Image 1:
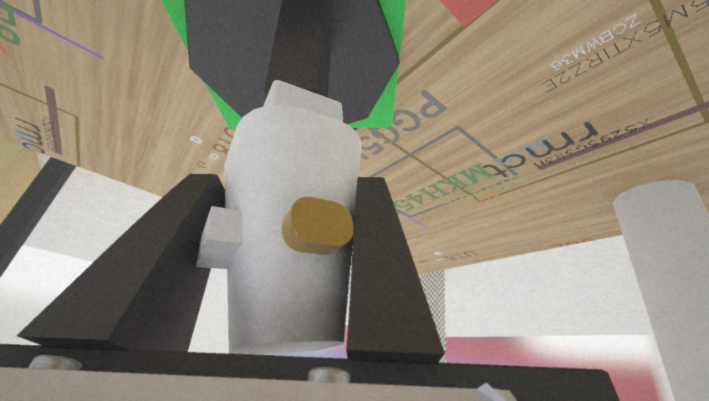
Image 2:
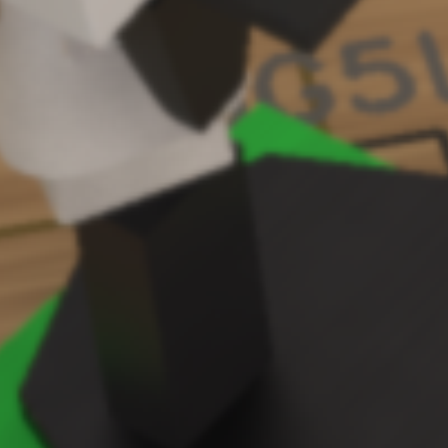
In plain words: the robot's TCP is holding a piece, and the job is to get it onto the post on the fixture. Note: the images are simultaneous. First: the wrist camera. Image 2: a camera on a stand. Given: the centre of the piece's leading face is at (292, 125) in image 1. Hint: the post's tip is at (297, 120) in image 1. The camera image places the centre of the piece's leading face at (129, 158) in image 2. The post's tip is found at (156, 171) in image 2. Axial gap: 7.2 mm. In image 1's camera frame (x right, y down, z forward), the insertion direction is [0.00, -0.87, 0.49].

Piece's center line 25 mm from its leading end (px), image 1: (290, 194)
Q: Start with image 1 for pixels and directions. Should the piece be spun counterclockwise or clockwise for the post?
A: Counterclockwise
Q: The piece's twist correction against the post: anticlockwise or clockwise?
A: The twist correction is anticlockwise.
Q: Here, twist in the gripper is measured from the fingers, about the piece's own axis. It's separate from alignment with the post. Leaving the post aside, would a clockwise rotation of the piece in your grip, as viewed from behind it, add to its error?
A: Yes
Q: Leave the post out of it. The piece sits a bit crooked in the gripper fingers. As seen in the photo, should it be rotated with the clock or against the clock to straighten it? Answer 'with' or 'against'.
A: against
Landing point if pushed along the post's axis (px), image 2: (135, 190)
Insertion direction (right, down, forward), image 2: [0.10, 0.85, 0.51]
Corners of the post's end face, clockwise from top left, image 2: (68, 199), (169, 107), (242, 143), (142, 238)
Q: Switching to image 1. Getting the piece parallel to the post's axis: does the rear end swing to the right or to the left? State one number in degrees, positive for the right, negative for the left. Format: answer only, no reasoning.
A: -4
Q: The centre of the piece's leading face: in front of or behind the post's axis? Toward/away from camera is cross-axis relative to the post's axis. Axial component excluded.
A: In front
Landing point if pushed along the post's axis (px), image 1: (294, 108)
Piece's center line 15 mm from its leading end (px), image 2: (113, 85)
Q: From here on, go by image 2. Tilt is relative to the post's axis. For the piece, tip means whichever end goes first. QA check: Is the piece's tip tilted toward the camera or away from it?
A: The tip is tilted 3° toward the camera.
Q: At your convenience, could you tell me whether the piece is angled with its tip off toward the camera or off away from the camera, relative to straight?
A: Toward
